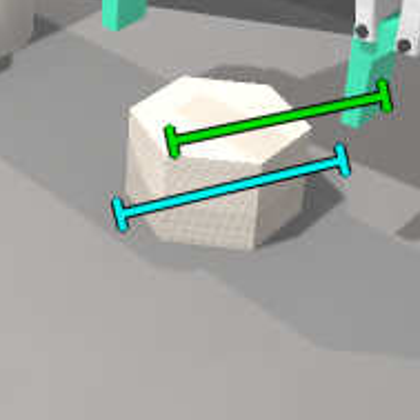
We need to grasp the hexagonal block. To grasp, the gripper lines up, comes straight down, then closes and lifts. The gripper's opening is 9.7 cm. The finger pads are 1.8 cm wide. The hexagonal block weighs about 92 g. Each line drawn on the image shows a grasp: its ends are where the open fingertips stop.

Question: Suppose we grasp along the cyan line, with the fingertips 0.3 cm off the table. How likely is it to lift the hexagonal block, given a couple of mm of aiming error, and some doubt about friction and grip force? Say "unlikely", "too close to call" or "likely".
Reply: likely
